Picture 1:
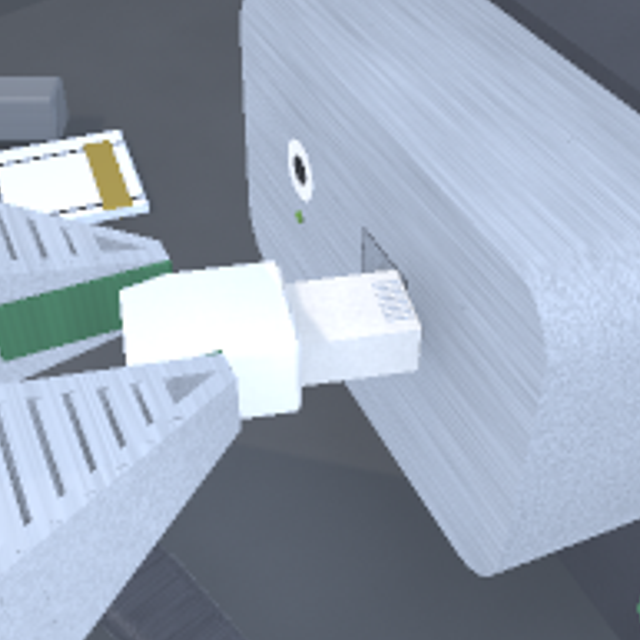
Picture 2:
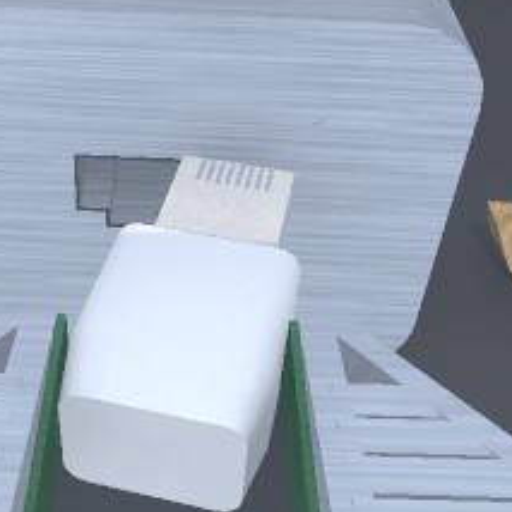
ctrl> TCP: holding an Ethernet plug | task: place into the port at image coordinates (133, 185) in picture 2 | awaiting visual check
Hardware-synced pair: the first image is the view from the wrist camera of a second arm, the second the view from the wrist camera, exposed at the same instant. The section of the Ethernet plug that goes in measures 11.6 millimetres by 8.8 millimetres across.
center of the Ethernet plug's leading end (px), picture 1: (408, 319)
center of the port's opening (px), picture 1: (383, 276)
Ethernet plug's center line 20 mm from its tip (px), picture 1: (249, 340)
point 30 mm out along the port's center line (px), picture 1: (169, 338)
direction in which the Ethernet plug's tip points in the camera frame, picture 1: [0.99, -0.14, 0.10]
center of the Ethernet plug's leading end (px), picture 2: (237, 187)
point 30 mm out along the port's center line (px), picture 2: (112, 407)
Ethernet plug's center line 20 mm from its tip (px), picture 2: (194, 320)
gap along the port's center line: 2.2 mm
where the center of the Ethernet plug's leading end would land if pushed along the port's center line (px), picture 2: (236, 175)
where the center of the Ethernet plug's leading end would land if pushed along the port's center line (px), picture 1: (424, 314)
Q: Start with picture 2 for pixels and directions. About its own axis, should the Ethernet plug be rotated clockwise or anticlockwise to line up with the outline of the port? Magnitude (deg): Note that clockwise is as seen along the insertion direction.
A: 1° clockwise
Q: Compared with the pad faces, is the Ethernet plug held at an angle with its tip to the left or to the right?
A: right
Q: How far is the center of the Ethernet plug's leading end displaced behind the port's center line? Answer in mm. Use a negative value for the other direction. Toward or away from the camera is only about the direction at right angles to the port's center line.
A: -1.8
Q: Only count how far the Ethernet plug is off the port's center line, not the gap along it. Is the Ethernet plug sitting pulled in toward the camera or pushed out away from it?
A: Pulled in toward the camera, 1.8 mm.
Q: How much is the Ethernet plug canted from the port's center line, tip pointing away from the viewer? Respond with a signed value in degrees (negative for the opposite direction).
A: 1
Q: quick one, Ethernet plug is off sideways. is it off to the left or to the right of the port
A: to the right
